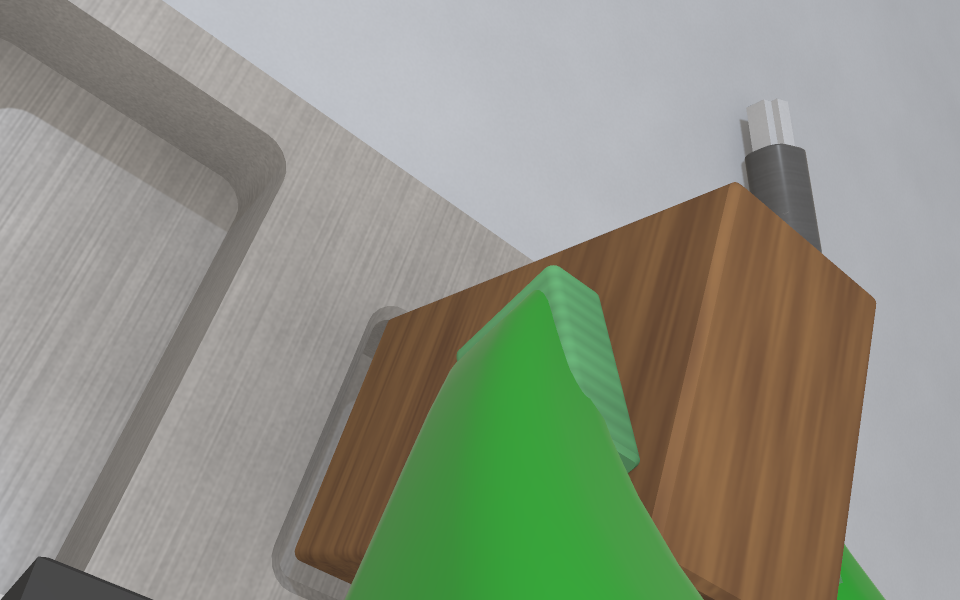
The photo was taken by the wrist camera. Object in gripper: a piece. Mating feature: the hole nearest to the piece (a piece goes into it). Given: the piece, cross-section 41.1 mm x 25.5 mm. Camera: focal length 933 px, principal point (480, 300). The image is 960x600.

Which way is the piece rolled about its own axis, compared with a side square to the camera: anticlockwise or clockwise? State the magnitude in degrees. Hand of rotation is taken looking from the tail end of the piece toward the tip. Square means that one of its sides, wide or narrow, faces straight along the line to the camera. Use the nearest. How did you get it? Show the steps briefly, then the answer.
Across its tip, its midline runs from (362, 584) to (446, 357)
Square to the camera, that would run from (423, 590) to (391, 343)
So it's rolled about 32° clockwise
=> Clockwise, 32°

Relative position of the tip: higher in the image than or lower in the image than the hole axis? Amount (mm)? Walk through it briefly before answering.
Tip at (407, 464), hole at (409, 471)
Gap along the axis ≈ 2.7 mm
Pushed straight in, it lands at (398, 465)
Its miss has a component of 7.2 px toward the top of the picture
Scale that way ≈ 6.23 px/mm
Offset = 7.2 / 6.23 = 1.2 mm
=> Higher, 1.2 mm

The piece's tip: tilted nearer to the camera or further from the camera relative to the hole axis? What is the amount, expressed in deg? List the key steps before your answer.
Tip at (407, 464)
50 mm back along its center line: (625, 431)
If it were straight, that would be at (625, 432)
The difference has a component of 0.2 px nearer to the camera
At about 6.13 px/mm, that's 0.2 / 6.13 = 0.0 mm
Its tail end leans asin(0.0 / 50) = 0° that way
=> 0°

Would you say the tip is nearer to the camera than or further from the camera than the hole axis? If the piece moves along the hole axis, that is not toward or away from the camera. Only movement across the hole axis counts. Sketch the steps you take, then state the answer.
Tip at (407, 464), hole at (409, 471)
Gap along the axis ≈ 2.7 mm
Pushed straight in, it lands at (398, 465)
Its miss has a component of 9.8 px nearer to the camera
Scale that way ≈ 5.3 px/mm
Offset = 9.8 / 5.3 = 1.8 mm
=> Nearer

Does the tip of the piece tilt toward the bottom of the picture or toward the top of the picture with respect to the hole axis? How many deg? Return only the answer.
0°
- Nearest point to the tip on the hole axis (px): (417, 469)
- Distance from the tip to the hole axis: 2.2 mm
